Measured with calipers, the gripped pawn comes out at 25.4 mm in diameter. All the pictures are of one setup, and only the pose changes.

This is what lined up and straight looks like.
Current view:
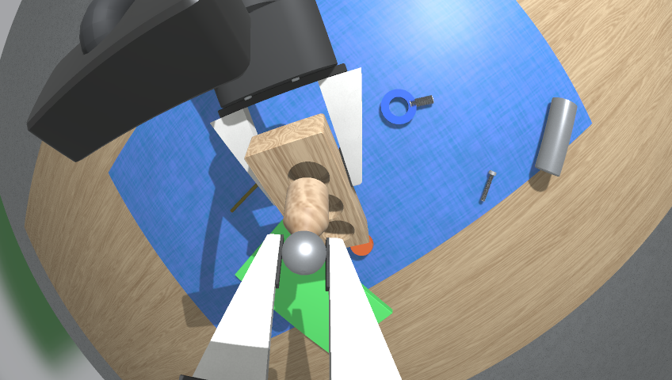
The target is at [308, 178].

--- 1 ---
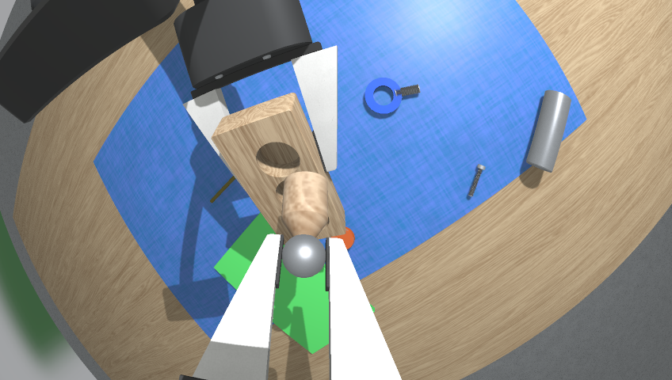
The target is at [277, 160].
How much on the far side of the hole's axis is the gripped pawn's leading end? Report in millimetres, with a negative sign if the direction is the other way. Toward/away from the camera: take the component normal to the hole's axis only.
+2.7
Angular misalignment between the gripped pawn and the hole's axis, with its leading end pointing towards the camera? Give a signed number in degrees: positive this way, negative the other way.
+16.7
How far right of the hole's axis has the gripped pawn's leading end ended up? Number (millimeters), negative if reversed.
+18.4
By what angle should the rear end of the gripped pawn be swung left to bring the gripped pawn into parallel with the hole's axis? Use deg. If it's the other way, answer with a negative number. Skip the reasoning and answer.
+3.5
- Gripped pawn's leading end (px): [305, 182]
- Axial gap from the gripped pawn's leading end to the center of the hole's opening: 13.5 mm

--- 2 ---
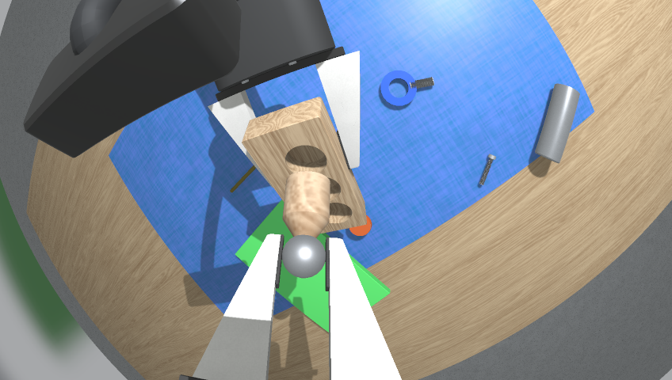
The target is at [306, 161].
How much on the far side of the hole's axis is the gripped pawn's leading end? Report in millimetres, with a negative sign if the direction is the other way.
-5.4
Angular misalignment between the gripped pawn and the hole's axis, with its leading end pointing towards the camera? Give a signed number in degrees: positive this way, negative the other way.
+14.3
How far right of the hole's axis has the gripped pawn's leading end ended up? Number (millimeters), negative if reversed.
+2.3
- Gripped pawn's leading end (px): [308, 181]
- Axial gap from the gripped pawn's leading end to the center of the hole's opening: 22.9 mm

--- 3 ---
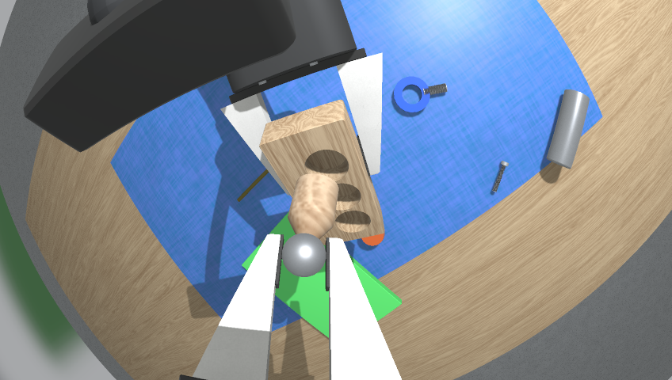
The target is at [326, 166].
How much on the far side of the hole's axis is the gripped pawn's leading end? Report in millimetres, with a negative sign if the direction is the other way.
+3.5
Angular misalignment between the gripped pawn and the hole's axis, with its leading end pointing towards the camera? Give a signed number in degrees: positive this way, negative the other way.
+8.8
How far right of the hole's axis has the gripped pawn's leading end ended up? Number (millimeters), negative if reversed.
-5.3
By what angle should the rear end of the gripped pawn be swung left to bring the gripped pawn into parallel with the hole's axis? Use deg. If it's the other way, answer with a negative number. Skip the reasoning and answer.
-7.8
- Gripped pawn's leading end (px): [317, 186]
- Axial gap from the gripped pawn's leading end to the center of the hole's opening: 13.6 mm
